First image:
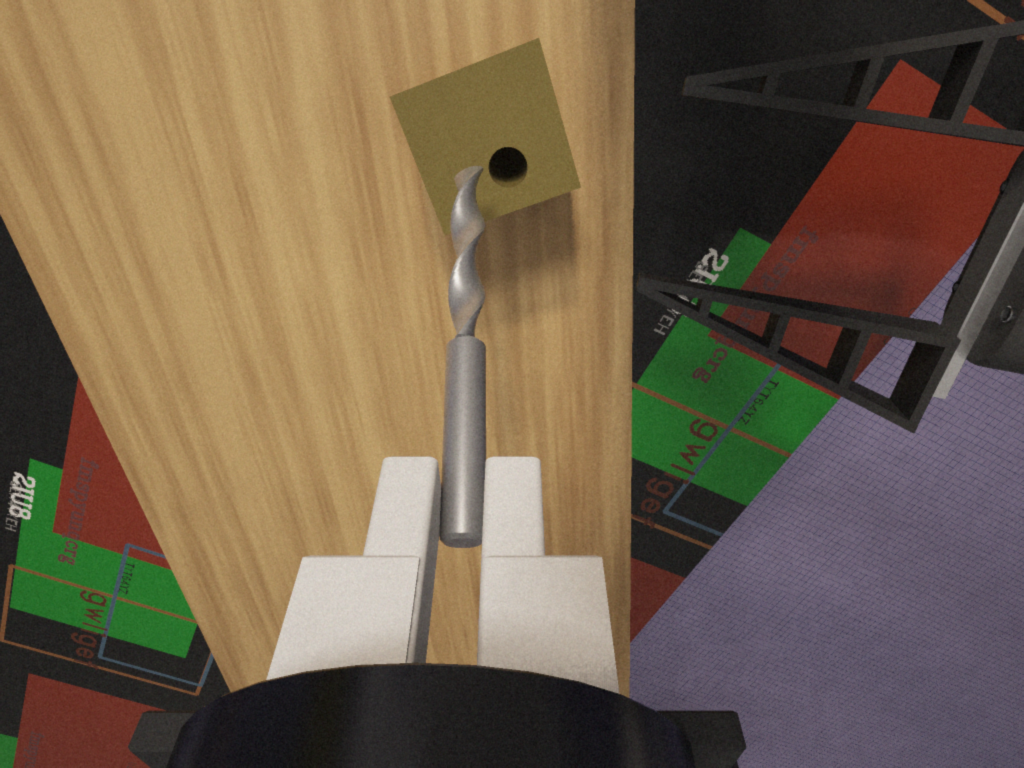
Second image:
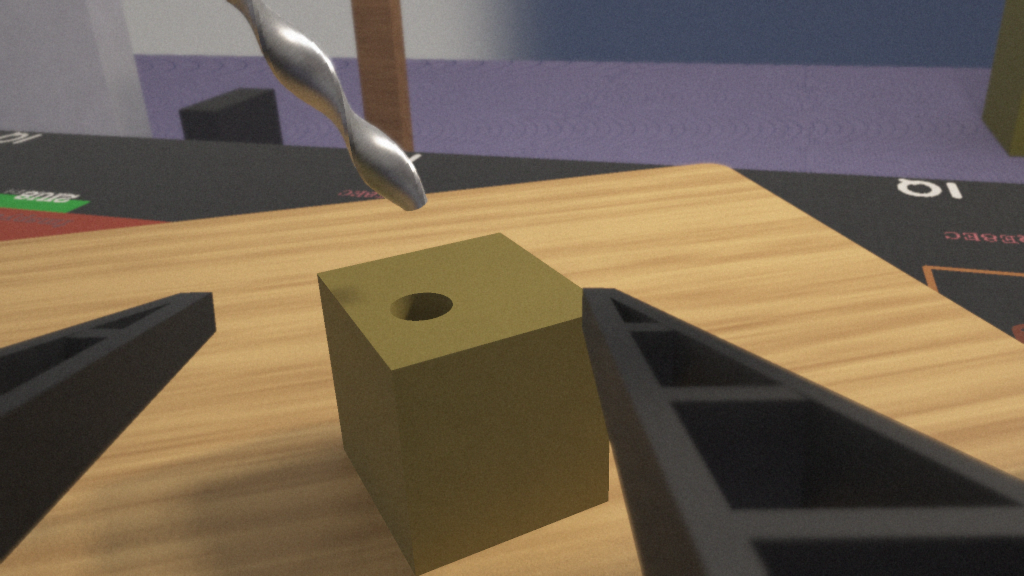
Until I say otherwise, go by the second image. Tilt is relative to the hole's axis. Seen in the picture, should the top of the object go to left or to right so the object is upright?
right
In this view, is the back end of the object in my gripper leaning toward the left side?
Yes
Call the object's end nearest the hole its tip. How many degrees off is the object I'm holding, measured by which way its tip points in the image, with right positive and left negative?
32.6°
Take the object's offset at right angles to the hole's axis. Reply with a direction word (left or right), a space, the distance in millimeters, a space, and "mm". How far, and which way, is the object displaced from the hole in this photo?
right 0.7 mm
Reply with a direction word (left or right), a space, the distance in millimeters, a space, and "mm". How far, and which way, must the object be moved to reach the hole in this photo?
left 0.7 mm
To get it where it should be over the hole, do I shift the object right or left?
left
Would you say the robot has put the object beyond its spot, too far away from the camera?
Yes
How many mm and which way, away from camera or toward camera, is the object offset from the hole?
13.1 mm away from the camera.
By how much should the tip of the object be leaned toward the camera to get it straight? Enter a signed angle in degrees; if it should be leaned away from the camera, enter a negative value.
1.8°
